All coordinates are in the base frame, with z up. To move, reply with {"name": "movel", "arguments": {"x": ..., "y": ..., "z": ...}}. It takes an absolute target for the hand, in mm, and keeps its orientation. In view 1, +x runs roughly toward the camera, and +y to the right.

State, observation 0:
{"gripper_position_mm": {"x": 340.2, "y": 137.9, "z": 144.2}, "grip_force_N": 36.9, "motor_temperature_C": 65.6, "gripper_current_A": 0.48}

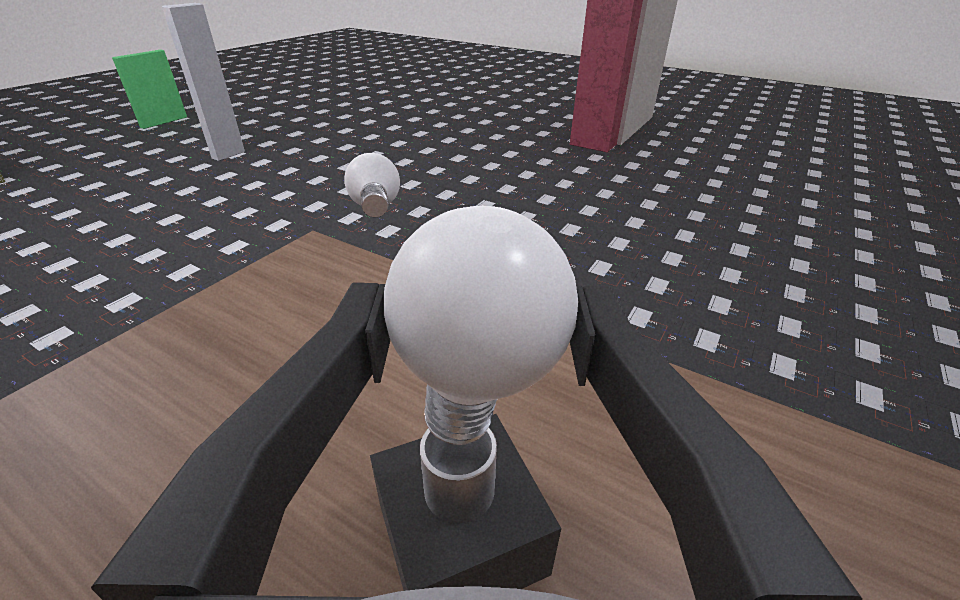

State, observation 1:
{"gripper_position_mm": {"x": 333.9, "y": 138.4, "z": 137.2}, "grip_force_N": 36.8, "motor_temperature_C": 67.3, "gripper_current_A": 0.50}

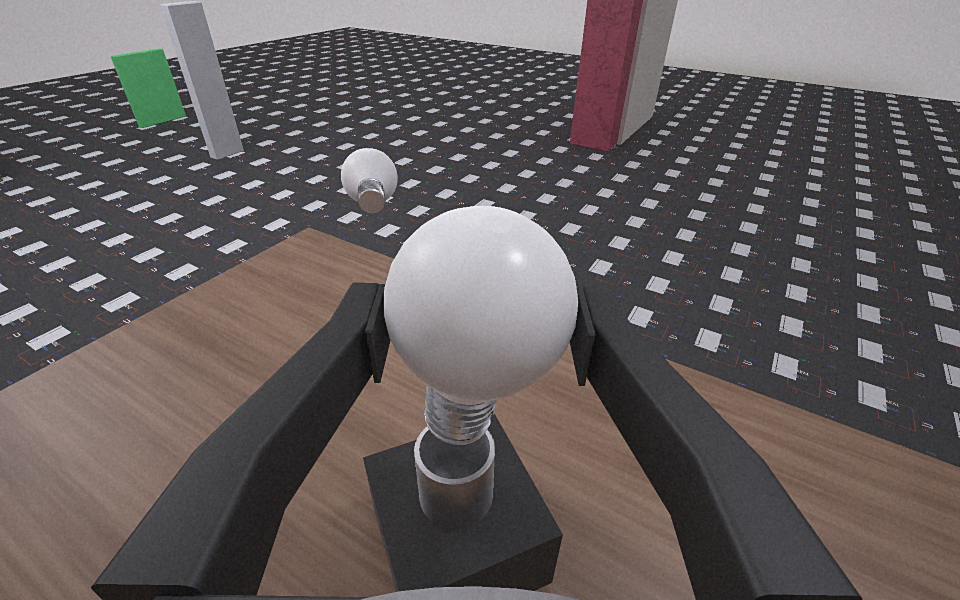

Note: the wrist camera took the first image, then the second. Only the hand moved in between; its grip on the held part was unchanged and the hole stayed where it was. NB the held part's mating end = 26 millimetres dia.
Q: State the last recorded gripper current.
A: 0.50 A

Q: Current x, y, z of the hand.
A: {"x": 333.9, "y": 138.4, "z": 137.2}
